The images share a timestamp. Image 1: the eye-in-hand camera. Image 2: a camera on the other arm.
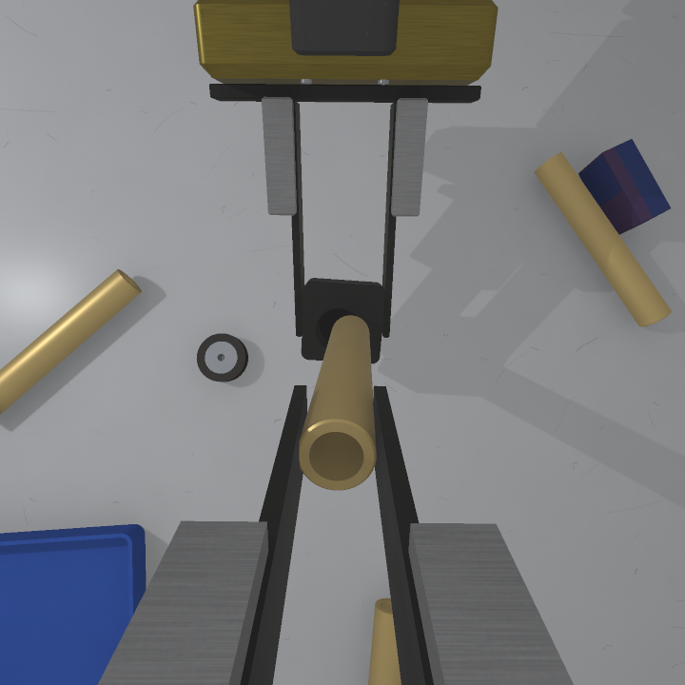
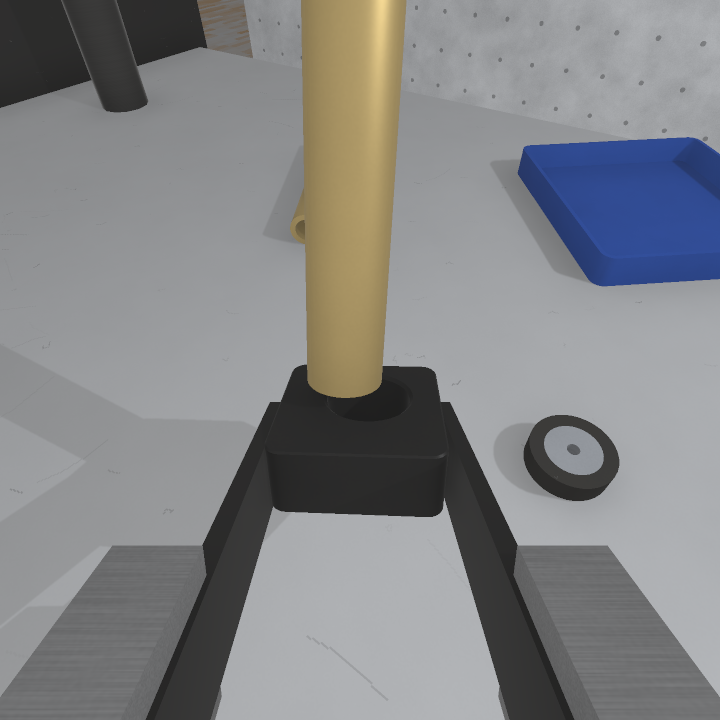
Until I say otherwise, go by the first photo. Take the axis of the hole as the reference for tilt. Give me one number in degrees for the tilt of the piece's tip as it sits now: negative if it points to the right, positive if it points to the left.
-3°
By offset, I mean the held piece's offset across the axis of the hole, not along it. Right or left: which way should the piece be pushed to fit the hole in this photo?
It should be pushed to the left.
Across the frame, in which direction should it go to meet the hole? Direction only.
left
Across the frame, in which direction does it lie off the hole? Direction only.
right
